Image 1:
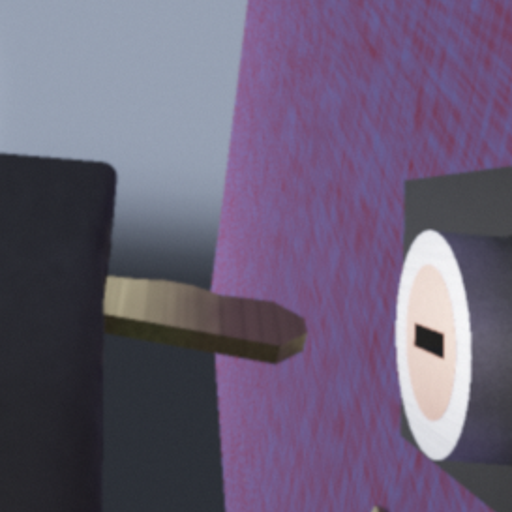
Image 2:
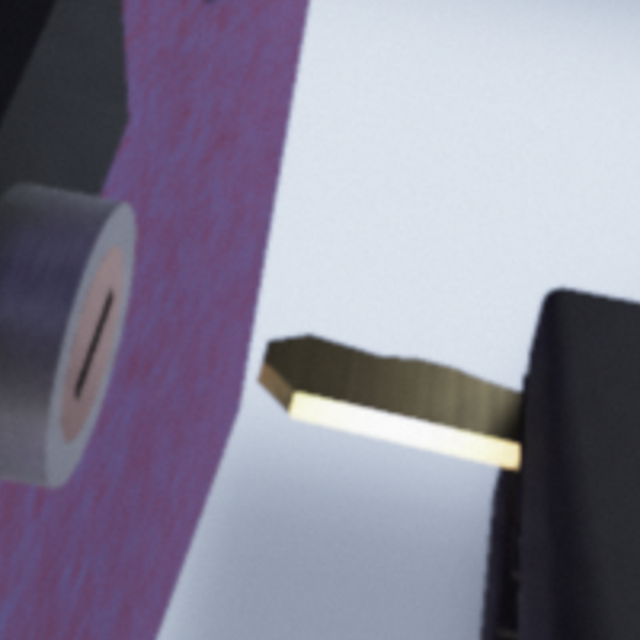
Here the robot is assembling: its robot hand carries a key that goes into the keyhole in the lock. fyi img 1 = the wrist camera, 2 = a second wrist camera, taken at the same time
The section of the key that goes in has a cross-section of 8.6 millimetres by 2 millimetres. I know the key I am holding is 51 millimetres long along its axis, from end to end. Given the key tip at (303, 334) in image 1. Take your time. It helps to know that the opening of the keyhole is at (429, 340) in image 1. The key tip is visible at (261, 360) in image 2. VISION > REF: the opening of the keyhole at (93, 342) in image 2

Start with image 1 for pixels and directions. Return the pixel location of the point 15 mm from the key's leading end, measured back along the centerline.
(155, 307)
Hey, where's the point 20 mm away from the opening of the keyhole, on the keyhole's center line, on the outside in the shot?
(228, 323)
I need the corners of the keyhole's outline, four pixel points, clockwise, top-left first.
(414, 322), (445, 333), (445, 360), (414, 346)
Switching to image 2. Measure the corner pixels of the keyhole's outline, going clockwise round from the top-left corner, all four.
(111, 283), (112, 299), (75, 404), (73, 389)
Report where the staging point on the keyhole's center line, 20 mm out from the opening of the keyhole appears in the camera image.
(360, 392)
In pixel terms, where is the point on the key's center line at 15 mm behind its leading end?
(454, 406)
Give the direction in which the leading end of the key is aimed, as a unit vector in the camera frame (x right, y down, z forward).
[-0.96, -0.26, -0.14]
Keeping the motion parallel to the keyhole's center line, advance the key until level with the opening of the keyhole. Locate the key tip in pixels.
(97, 329)
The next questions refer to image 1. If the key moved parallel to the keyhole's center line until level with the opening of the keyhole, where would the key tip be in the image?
(426, 344)
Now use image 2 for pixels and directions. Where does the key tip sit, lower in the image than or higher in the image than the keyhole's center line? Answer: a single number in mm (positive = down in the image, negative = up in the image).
-1.0
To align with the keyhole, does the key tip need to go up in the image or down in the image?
down
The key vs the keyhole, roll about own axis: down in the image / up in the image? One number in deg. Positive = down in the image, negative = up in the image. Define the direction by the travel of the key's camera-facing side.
-26
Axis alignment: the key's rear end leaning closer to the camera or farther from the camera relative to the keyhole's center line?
farther
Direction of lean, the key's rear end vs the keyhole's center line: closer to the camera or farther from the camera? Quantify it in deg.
farther, 5°
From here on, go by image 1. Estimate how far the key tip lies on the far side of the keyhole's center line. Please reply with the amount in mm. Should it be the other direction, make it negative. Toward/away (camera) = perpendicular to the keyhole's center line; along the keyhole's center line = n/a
+0.9
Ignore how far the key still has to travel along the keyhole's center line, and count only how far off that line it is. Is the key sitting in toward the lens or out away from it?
out
